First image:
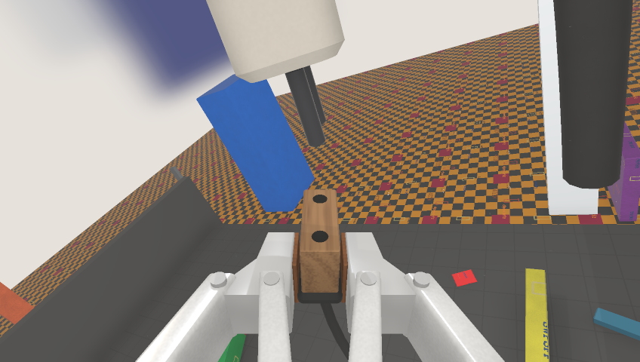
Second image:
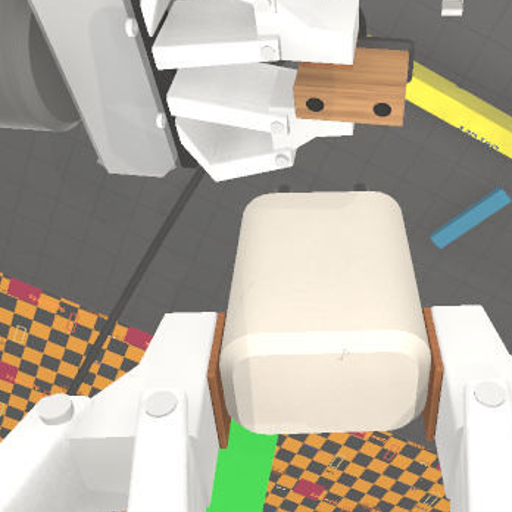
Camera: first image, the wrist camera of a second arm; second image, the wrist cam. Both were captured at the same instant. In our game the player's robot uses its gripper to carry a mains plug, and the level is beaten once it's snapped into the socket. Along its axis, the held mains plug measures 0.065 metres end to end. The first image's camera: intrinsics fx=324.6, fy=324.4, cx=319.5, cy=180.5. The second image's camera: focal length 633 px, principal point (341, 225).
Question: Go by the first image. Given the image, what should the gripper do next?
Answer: Swing the mains plug's tail end 17° right and 10° towards the camera, pivoting on its leading end. Shift the mains plug 2.9 mm away from the camera. Then guide it straight in.

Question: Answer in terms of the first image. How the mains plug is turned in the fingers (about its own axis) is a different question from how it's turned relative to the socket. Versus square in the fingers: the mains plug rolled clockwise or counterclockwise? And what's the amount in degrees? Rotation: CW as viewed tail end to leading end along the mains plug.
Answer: 0°
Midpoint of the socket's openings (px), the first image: (320, 216)
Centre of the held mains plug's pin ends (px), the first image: (318, 133)
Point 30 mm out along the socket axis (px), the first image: (320, 134)
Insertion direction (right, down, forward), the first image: [0.00, 0.83, 0.56]
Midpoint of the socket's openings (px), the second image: (348, 107)
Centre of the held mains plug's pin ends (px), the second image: (322, 190)
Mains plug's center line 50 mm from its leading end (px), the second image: (325, 332)
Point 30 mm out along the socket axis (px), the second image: (334, 186)
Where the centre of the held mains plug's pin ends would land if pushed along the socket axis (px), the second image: (338, 105)
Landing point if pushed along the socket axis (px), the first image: (319, 222)

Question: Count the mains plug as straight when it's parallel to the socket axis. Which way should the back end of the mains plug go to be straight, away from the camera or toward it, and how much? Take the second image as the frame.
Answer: Away from the camera, 18 degrees.
